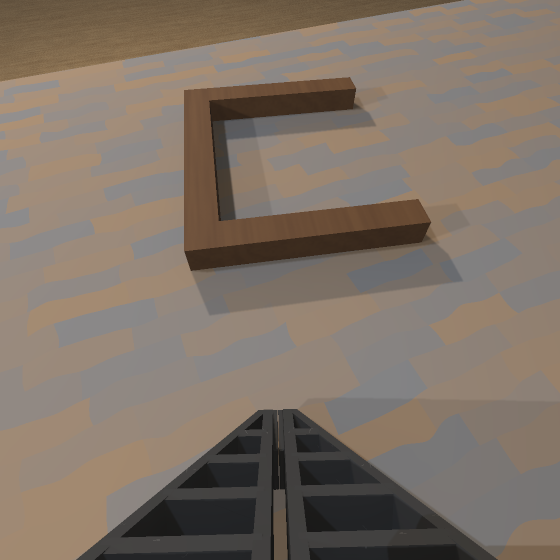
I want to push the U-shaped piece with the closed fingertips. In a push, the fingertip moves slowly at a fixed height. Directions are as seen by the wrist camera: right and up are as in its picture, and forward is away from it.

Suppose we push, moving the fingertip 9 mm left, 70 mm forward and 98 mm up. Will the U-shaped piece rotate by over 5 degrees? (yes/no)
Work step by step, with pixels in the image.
The push goes from (278, 426) to (261, 182).
In the image, it goes mostly up.
The center of mass is at (258, 157).
The push's line passes through the center of mass.
Pushing up, through the center of mass, slides it with almost no turn.
Answer: no
